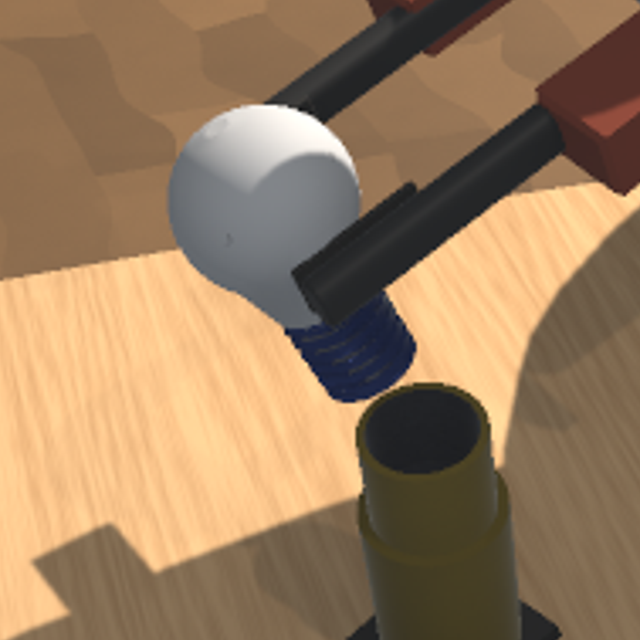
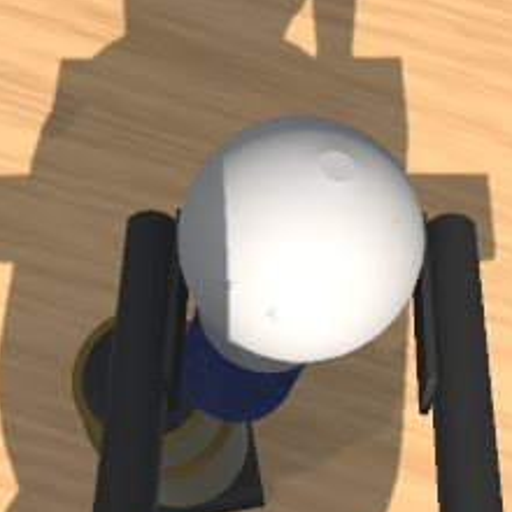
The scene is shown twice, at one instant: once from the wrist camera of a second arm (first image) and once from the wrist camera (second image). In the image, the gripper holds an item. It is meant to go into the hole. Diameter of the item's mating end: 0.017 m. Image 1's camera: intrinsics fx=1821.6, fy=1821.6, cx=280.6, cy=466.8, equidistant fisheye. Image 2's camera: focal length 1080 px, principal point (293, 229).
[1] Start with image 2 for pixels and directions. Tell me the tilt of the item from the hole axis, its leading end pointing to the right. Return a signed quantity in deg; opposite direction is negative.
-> -16.1

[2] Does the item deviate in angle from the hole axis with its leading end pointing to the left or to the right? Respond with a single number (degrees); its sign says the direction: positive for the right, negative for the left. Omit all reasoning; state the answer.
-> -16.1

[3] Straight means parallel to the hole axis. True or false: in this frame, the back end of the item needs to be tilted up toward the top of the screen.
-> False

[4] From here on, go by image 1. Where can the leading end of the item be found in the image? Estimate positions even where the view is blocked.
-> (371, 367)

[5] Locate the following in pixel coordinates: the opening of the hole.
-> (422, 430)

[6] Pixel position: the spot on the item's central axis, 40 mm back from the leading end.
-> (248, 177)

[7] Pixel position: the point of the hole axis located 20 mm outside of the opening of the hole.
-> (409, 338)

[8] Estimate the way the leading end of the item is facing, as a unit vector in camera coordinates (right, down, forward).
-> [0.48, 0.67, 0.57]

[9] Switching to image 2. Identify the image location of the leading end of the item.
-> (233, 371)

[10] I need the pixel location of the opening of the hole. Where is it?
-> (143, 376)

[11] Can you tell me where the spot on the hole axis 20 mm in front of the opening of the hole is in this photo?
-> (122, 341)

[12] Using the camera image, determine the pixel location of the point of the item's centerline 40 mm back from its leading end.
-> (312, 216)

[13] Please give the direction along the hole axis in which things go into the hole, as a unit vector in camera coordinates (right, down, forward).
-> [0.01, 0.36, 0.93]

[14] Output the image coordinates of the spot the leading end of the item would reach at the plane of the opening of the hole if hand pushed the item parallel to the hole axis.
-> (235, 377)

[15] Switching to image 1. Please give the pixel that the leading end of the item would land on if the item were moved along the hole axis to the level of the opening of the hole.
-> (374, 384)
